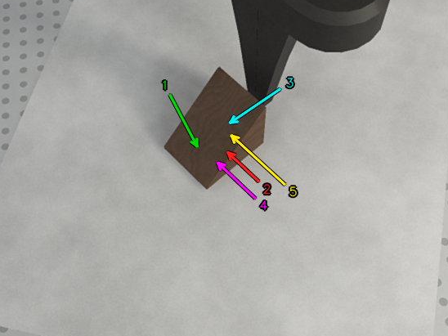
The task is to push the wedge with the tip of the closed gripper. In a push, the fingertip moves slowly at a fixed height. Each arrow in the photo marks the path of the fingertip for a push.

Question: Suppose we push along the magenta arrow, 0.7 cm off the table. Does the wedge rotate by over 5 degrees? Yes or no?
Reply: Yes
